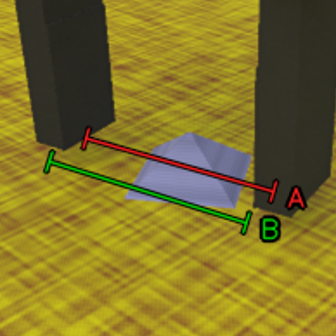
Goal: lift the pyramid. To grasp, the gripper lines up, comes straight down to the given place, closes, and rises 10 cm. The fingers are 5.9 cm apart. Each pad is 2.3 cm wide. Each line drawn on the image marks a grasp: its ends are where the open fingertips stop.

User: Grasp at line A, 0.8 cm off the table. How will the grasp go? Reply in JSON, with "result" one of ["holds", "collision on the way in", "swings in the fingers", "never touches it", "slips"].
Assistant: {"result": "slips"}
